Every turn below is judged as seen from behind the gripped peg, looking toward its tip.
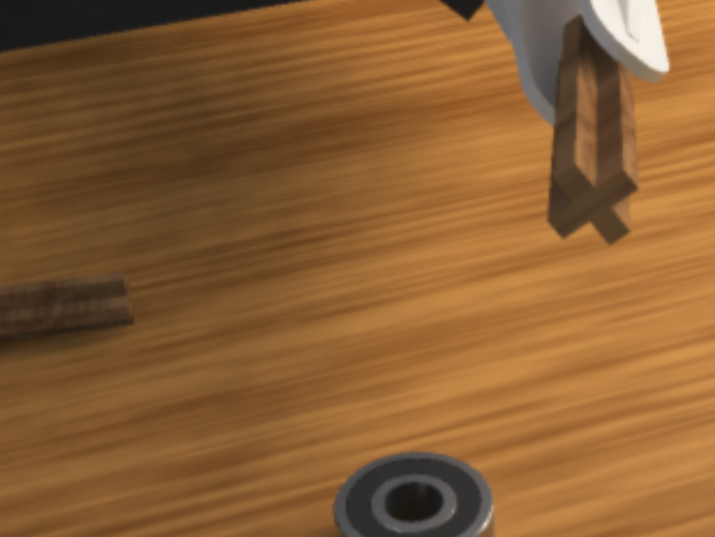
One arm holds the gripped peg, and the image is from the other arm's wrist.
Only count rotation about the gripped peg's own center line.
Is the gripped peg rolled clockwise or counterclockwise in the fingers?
Counterclockwise
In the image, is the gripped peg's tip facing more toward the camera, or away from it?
Toward
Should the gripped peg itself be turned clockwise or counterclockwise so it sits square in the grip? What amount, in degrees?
Clockwise, 12 degrees
